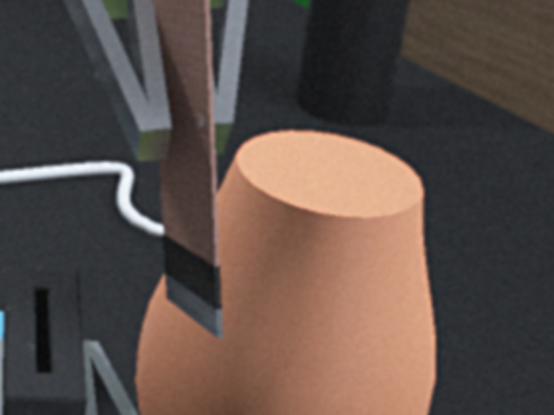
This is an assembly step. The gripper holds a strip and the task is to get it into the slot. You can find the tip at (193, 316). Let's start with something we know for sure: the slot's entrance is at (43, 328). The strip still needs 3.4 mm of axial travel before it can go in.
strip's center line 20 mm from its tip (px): (186, 176)
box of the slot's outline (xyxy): [34, 288, 52, 371]
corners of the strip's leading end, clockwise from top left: (166, 298), (171, 297), (223, 336), (217, 338)
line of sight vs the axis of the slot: 40°
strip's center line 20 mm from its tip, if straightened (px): (218, 207)
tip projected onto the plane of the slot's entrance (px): (189, 333)
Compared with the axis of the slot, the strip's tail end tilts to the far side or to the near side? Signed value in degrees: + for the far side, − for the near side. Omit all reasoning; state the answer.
21
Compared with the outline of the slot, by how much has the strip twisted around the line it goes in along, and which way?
Anticlockwise, 21°.
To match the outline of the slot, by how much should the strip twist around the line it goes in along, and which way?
Clockwise, 21°.
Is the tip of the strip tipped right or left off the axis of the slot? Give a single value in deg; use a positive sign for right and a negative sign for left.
11
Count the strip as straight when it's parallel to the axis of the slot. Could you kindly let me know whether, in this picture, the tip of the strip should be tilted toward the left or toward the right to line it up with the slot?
The tip should be tilted toward the left.
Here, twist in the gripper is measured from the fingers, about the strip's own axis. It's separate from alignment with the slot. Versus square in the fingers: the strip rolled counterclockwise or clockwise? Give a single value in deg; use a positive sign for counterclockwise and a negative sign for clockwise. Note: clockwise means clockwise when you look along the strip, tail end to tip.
20
